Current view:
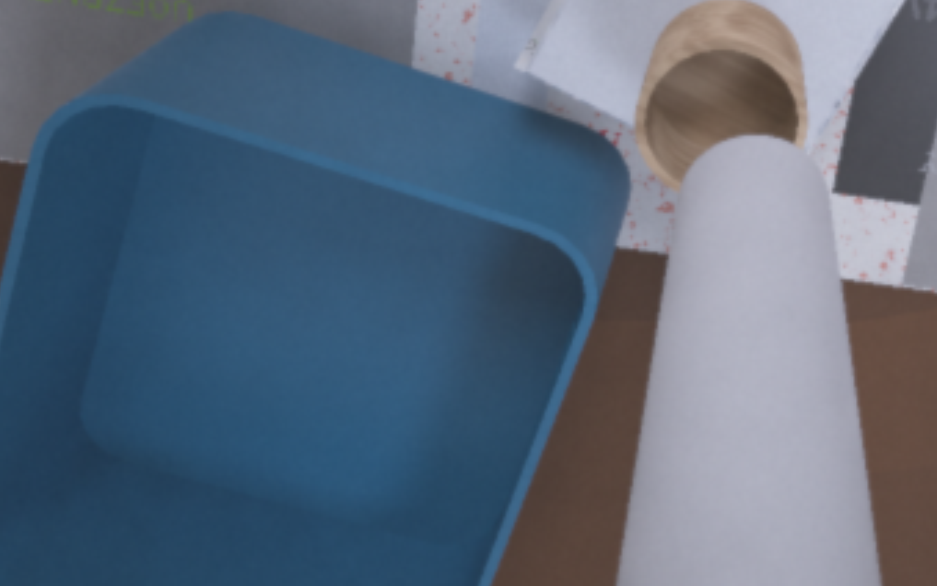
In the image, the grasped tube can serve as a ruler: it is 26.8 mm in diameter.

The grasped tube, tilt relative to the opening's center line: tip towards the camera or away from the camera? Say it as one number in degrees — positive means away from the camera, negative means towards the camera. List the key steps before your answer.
If it were straight, the grasped tube would be seen about 25° from end-on
It's seen about 26° from end-on
Its tail end leans 26 - 25 = 1° away from the camera, so its tip points towards the camera
Answer: -1
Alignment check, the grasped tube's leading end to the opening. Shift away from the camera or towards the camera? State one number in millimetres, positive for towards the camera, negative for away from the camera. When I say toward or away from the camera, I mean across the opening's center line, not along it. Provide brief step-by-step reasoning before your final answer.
Tip at (754, 206), opening at (722, 122)
Gap along the axis ≈ 23.5 mm
Pushed straight in, it lands at (754, 154)
Its miss has a component of 30.6 px away from the camera
Scale that way ≈ 4.82 px/mm
Offset = 30.6 / 4.82 = 6.3 mm
Answer: 6.3
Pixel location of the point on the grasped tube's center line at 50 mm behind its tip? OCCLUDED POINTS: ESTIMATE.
(752, 372)
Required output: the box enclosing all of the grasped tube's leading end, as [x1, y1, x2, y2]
[678, 135, 829, 274]
